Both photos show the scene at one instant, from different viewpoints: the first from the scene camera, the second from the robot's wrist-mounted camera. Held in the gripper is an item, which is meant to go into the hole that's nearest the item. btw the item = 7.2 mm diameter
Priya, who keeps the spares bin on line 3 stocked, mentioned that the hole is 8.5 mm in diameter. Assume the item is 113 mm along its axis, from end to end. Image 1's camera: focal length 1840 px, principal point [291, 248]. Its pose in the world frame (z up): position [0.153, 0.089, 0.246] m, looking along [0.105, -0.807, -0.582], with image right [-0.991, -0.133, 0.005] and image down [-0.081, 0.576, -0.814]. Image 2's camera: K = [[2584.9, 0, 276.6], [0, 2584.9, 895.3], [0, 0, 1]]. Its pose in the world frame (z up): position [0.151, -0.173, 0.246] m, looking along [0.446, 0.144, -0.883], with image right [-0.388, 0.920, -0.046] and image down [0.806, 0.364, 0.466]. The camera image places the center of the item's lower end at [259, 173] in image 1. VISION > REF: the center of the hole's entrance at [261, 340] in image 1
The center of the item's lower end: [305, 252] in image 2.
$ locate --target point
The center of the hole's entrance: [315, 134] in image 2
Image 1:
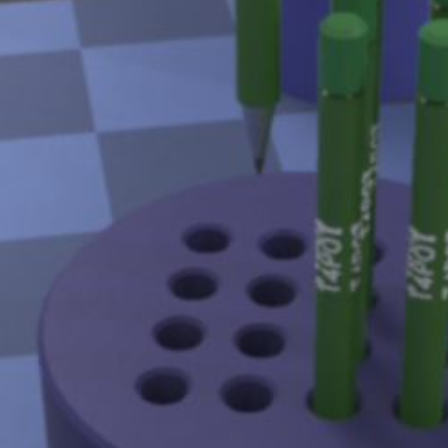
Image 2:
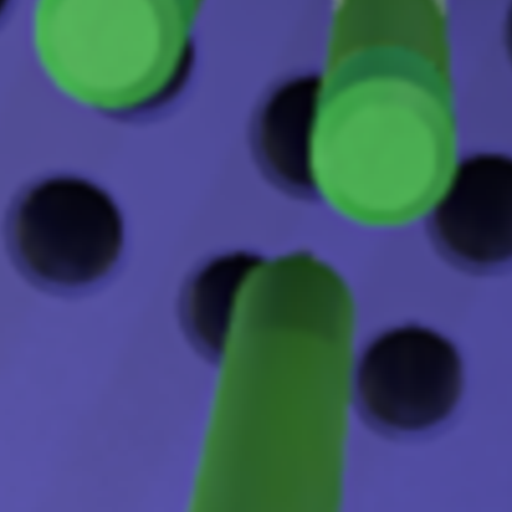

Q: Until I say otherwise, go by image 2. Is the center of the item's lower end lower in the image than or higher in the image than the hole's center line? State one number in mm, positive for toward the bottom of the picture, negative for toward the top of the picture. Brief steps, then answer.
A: Leading end at [305, 252], hole at [315, 134]
Gap along the axis ≈ 35.3 mm
Pushed straight in, it lands at [322, 138]
Its miss has a component of 4.6 px toward the bottom of the picture
Scale that way ≈ 13.37 px/mm
Offset = 4.6 / 13.37 = 0.3 mm
So: 0.3
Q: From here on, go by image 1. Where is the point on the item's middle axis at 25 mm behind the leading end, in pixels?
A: [257, 40]
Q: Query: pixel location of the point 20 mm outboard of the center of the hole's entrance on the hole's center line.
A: [260, 247]
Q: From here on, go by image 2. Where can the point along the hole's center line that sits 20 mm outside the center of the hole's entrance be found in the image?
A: [305, 193]
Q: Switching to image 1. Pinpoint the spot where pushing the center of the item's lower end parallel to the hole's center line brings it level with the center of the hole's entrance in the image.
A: [260, 342]
